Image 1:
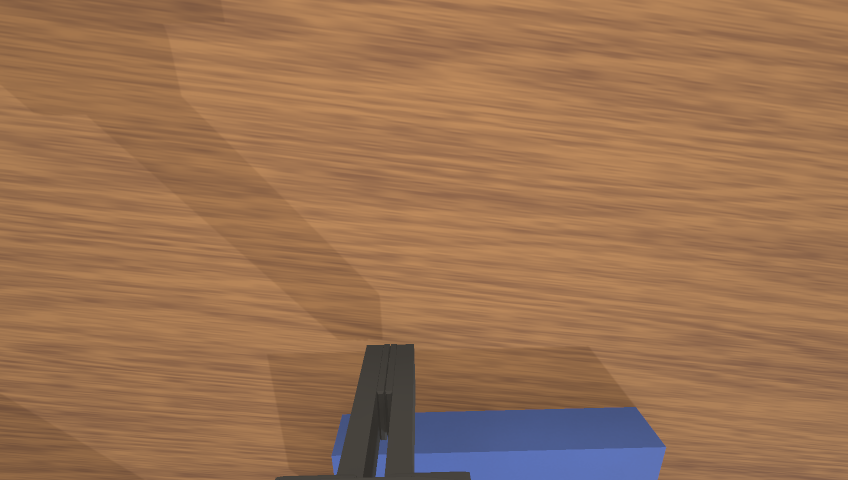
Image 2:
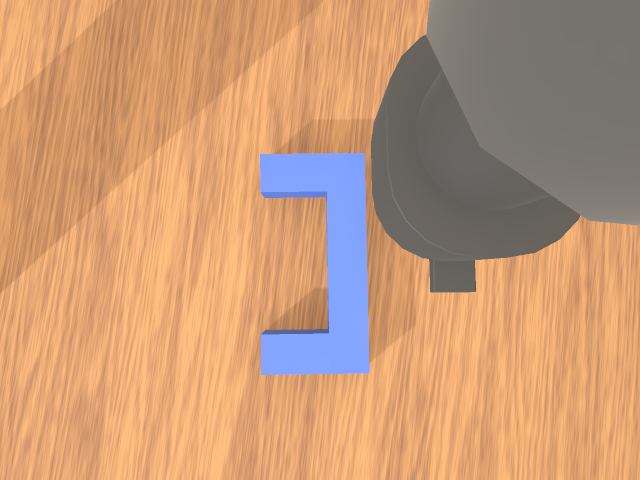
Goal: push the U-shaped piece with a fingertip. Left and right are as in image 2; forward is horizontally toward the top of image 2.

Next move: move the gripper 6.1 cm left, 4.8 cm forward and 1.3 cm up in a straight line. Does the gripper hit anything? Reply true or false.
true
